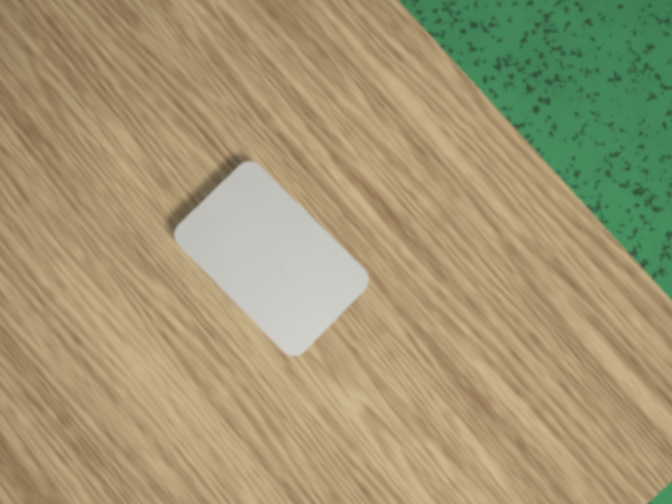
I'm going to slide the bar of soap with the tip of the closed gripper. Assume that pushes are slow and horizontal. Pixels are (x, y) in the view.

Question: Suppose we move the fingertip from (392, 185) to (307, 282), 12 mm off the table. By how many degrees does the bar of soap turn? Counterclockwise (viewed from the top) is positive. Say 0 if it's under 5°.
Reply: -27
